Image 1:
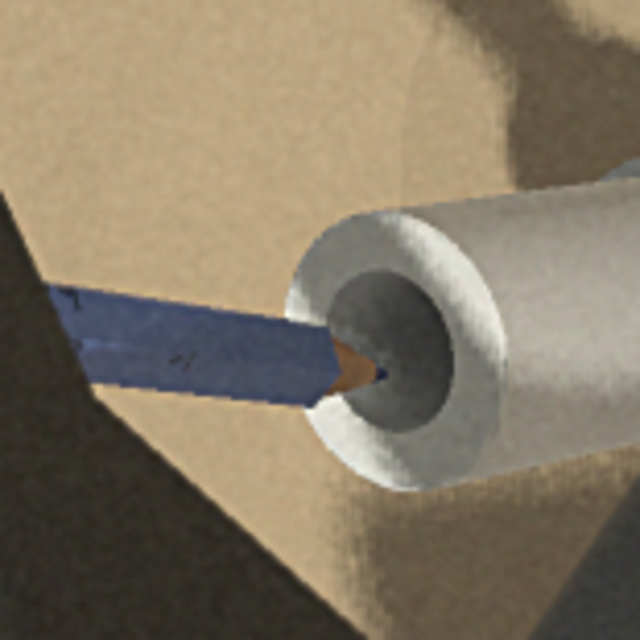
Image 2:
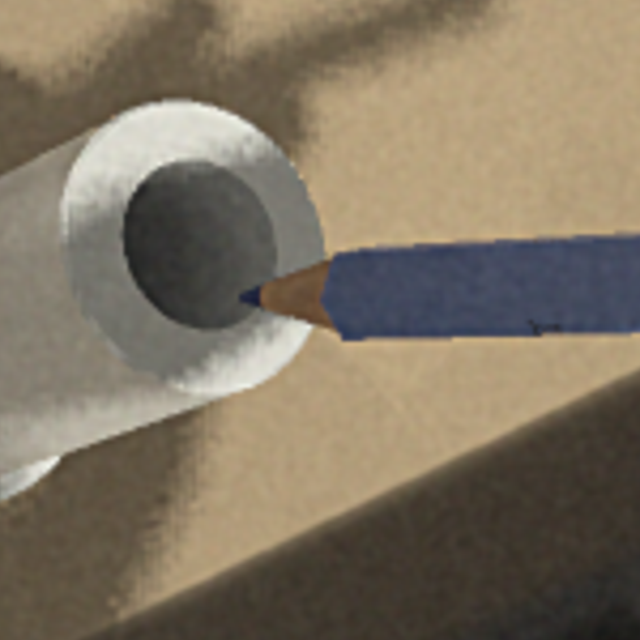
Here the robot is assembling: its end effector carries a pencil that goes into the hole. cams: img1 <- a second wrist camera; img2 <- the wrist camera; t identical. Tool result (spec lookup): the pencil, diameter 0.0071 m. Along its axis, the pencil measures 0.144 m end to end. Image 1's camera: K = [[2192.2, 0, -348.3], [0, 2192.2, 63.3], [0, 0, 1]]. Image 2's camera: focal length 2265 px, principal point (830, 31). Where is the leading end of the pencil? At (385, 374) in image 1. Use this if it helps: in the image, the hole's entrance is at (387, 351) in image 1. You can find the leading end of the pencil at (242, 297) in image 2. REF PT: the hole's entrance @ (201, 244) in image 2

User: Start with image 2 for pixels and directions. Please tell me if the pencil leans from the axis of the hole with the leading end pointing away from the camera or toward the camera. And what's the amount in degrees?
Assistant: toward, 6°
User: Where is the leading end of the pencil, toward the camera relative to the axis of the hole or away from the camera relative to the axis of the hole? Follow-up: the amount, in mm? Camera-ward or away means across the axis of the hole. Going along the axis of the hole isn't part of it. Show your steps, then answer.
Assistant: Image 2: leading end at (242, 297), hole at (201, 244)
Image 1: leading end at (385, 374), hole at (387, 351)
Let g be the gap along the axis, d the offset away from image 2's camera, and s the offset downward in image 2
s ≈ 4.9 mm
In image 2 it looks 1.1 mm out along the axis: 0.58 g + 0.82 d - 0.02 s = 1.1
In image 1 it looks 1.7 mm across the axis (down is positive): -0.94 d - 0.35 s = 1.7
Solving: g = 7.2 mm, d = -3.6 mm
Final answer: toward, 3.6 mm
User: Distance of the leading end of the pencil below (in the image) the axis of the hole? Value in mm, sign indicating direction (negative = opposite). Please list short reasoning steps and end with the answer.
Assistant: Leading end at (242, 297), hole at (201, 244)
Gap along the axis ≈ 7.3 mm
Pushed straight in, it lands at (188, 319)
Its miss has a component of 64.5 px down in the image
Scale that way ≈ 13.2 px/mm
Offset = 64.5 / 13.2 = 4.9 mm
Final answer: 4.9
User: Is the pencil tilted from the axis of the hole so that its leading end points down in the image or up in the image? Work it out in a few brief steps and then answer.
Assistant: Leading end at (242, 297)
30 mm back along its center line: (564, 285)
If it were straight, that would be at (502, 193)
The difference has a component of 110.0 px down in the image
At about 15.26 px/mm, that's 110.0 / 15.26 = 7.2 mm
Its rear end leans asin(7.2 / 30) = 14° that way, so its leading end points up in the image
Final answer: up
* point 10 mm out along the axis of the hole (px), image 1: (301, 366)
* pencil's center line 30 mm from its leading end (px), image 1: (144, 342)
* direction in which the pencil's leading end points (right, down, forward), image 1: [0.77, 0.16, 0.62]
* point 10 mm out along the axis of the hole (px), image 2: (276, 211)
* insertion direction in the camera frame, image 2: [-0.72, 0.30, 0.62]
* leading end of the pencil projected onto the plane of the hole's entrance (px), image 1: (448, 363)
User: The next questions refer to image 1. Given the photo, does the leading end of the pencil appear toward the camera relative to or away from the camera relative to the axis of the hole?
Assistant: toward
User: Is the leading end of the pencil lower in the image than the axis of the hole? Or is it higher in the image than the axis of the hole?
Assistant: lower
